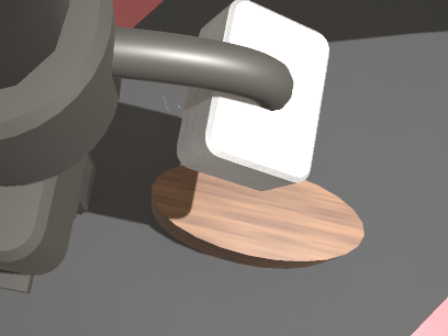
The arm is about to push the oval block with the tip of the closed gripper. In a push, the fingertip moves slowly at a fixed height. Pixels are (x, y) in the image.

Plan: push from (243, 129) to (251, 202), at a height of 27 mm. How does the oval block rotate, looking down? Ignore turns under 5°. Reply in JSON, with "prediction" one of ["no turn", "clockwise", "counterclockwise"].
{"prediction": "no turn"}
